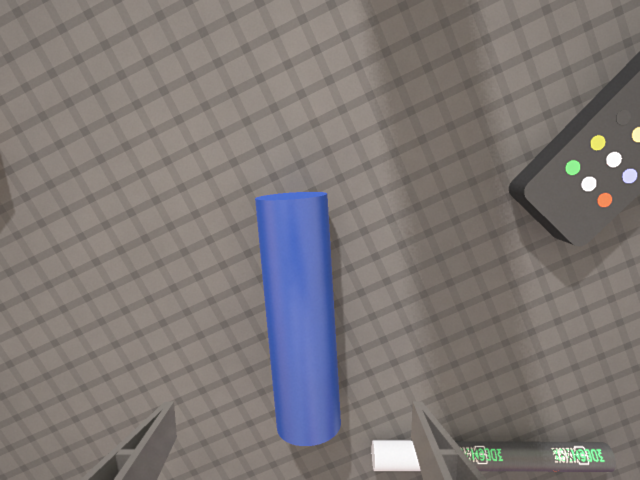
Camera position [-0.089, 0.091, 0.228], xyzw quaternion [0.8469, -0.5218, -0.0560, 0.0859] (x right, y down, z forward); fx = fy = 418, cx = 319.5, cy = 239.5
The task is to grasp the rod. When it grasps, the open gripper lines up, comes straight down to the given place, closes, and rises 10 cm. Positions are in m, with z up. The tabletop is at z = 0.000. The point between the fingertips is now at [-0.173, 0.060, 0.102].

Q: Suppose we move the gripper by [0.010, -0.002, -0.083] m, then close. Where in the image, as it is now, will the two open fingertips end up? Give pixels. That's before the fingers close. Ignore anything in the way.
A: [240, 308] and [392, 308]

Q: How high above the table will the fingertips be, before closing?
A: 0.019 m

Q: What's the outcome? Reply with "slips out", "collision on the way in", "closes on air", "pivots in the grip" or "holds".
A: holds
